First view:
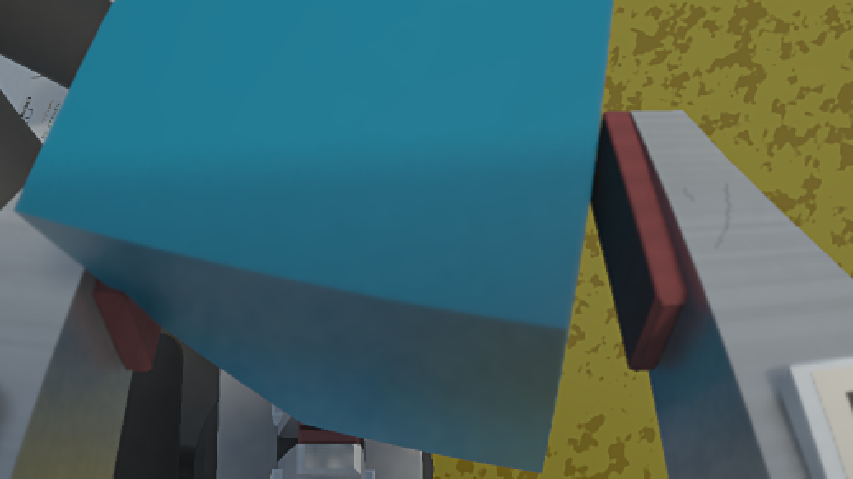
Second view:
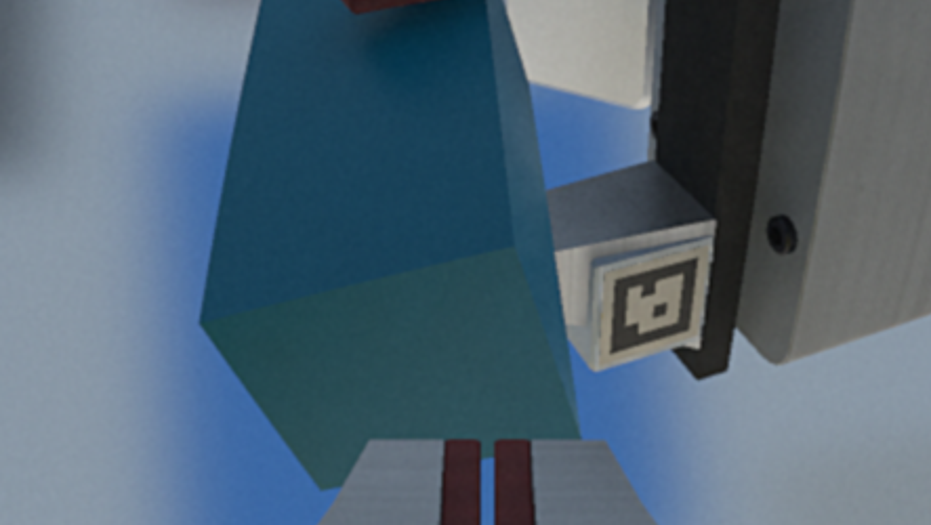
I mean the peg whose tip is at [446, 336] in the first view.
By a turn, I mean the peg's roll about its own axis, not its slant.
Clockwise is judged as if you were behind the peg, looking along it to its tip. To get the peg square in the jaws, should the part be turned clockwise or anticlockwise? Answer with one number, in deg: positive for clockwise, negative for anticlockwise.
-14

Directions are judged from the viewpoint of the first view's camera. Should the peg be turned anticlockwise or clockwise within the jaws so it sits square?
anticlockwise

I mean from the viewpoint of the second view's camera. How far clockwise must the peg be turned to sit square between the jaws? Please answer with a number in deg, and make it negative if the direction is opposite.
14

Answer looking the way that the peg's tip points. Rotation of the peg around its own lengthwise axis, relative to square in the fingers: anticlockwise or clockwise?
clockwise
